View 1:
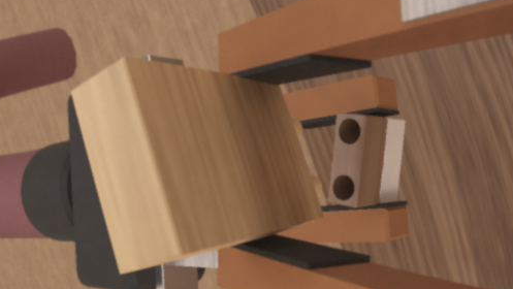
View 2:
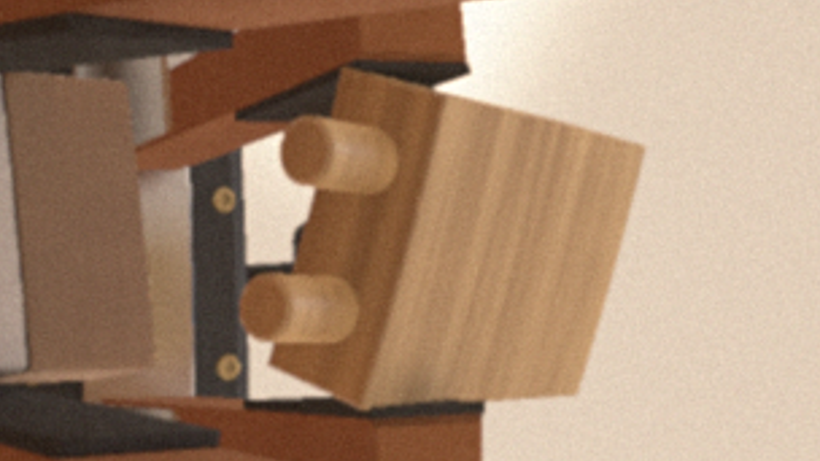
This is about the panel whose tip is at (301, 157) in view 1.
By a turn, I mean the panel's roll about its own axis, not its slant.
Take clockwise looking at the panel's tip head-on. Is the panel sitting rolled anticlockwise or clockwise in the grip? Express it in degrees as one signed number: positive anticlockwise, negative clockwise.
-20

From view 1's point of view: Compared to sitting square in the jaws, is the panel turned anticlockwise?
Yes

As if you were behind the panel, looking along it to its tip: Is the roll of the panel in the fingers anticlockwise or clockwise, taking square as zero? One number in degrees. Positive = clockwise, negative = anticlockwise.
-20

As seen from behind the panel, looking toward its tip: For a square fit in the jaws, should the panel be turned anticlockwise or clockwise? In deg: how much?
Clockwise, 20°
